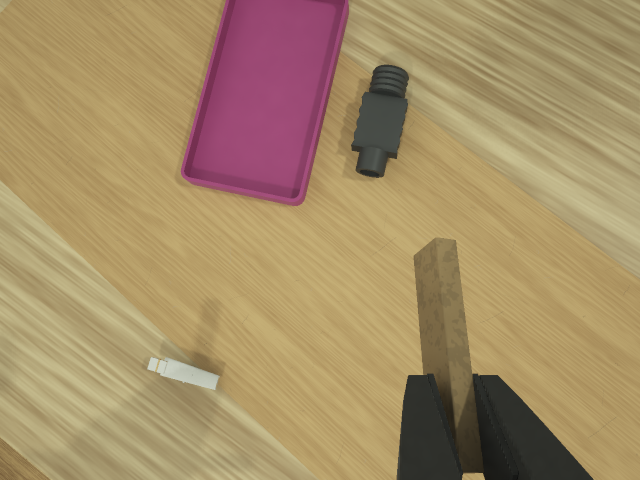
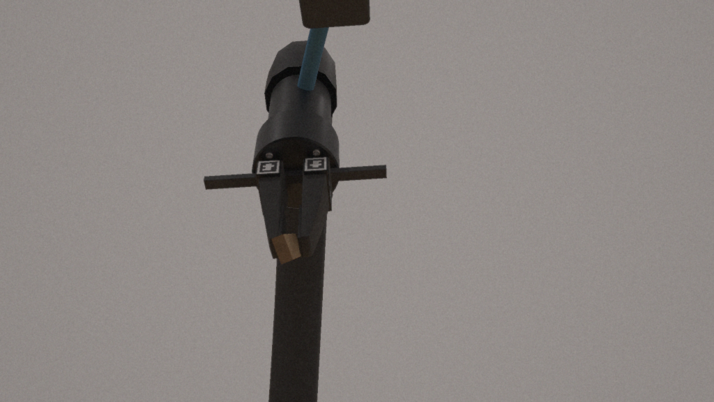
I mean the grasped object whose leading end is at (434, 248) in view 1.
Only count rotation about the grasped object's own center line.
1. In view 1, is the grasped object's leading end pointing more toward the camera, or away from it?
Away
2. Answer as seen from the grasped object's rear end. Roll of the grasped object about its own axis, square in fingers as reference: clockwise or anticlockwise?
Clockwise
